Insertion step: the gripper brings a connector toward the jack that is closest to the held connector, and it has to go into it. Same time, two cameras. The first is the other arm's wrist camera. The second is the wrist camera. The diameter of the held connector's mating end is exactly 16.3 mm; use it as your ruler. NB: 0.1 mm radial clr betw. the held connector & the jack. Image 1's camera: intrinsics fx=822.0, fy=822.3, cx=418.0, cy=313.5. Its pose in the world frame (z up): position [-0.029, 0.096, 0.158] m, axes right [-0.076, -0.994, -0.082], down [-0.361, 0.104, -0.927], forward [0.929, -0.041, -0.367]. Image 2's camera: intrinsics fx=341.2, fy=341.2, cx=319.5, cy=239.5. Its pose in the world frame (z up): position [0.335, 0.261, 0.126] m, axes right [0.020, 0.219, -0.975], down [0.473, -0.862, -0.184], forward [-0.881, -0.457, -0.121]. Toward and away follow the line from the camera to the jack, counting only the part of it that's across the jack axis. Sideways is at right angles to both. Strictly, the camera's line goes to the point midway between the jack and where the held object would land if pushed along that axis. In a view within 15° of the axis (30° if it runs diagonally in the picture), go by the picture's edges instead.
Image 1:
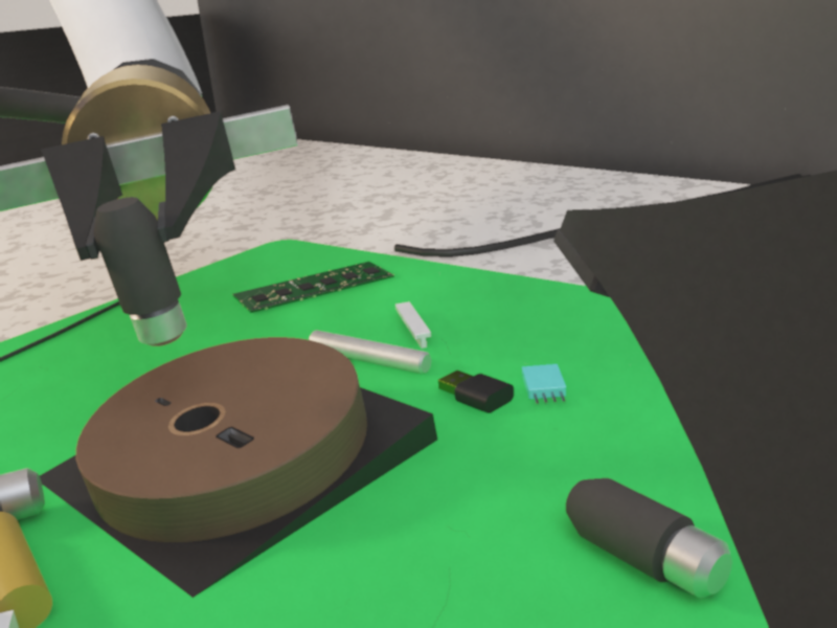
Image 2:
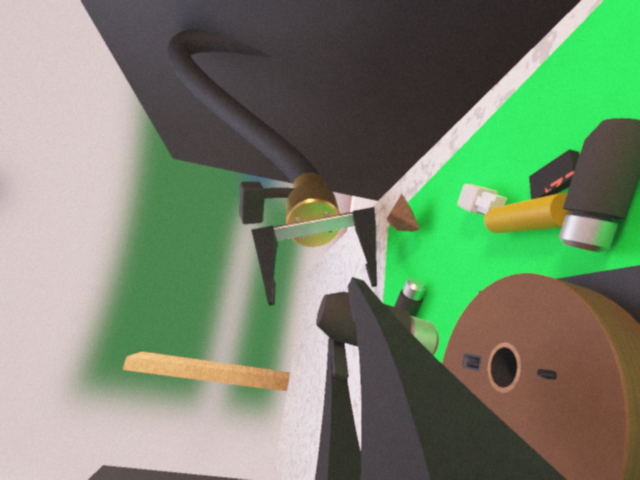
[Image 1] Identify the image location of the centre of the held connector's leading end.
x=165, y=338

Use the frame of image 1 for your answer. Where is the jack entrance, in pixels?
x=197, y=418

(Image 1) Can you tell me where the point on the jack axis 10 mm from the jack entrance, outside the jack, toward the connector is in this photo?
x=189, y=395

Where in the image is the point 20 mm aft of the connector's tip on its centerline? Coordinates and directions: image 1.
x=146, y=284

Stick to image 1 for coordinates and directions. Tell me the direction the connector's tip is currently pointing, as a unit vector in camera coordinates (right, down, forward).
[0.17, 0.88, 0.44]

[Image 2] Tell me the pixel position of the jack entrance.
x=503, y=366

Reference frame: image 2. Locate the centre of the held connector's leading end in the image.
x=431, y=343

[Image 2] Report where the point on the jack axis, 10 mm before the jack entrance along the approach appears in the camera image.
x=481, y=360

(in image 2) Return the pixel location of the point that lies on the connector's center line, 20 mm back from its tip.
x=386, y=329

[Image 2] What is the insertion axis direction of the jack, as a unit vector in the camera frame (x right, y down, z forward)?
[0.95, 0.29, 0.09]

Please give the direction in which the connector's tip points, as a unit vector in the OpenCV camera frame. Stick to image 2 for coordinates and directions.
[0.95, 0.30, 0.09]

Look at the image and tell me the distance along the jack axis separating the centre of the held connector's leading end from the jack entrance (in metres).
0.033 m

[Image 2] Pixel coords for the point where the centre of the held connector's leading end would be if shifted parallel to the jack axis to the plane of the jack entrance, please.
x=505, y=364

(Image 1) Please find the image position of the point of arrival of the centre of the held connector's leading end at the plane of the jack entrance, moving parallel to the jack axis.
x=192, y=419

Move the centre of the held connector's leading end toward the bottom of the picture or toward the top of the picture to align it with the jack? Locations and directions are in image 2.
Down

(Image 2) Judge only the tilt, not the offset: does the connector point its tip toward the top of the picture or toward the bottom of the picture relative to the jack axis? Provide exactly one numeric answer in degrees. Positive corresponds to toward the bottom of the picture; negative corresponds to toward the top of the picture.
1

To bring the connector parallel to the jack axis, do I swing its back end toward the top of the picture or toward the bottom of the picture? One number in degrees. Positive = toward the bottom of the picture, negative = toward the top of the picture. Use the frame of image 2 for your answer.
1
